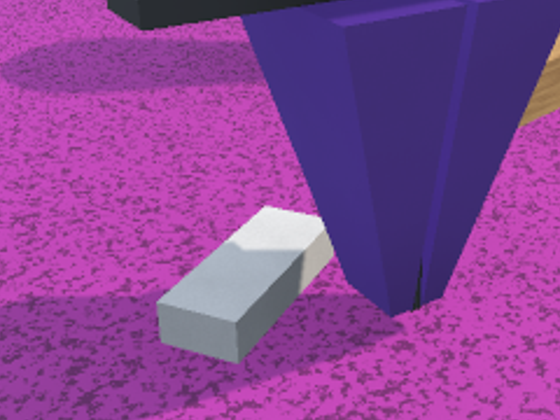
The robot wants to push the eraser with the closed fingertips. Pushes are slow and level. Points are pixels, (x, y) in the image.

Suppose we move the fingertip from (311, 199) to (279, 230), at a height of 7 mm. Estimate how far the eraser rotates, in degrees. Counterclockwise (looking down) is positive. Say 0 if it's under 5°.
0
